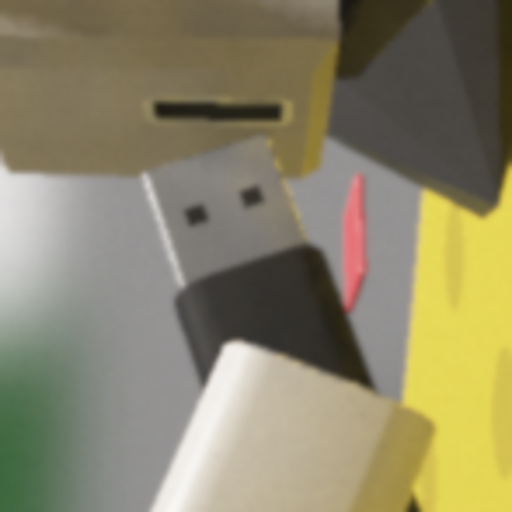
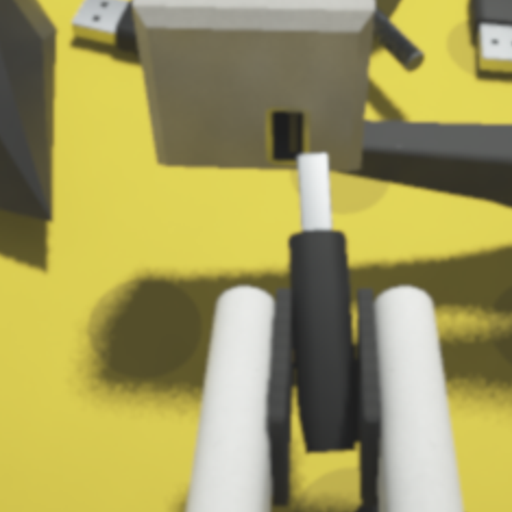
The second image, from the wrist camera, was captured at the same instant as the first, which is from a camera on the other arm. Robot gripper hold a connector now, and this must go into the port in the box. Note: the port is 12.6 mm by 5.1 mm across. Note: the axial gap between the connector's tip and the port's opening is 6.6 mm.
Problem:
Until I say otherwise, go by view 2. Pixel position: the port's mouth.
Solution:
[287, 136]

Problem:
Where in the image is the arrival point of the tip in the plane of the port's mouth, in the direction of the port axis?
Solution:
[312, 133]

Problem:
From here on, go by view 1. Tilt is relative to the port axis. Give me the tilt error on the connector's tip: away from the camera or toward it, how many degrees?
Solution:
Away from the camera, 4.8°

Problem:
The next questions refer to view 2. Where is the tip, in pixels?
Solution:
[312, 165]

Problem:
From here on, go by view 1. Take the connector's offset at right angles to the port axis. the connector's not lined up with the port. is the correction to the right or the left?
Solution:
to the right

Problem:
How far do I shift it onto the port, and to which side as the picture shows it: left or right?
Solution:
1 mm to the right

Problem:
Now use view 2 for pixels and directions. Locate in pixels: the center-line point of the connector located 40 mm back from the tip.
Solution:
[328, 423]

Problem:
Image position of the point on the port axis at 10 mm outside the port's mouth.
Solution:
[286, 186]

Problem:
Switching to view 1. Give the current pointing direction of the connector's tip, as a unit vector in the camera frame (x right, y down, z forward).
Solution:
[-0.28, -0.84, 0.47]

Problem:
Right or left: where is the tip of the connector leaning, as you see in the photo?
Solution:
left

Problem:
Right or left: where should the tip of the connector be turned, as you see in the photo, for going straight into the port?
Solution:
right

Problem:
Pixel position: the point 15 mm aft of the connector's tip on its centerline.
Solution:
[258, 306]

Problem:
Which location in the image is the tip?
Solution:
[205, 160]

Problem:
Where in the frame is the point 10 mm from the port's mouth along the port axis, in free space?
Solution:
[215, 209]

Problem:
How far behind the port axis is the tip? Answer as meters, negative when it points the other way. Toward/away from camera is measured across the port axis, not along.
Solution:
-0.004

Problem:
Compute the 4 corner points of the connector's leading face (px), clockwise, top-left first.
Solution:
[142, 172], [265, 130], [267, 149], [147, 190]

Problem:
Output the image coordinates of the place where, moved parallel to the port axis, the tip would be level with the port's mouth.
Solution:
[207, 95]

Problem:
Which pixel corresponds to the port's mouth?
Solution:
[218, 111]
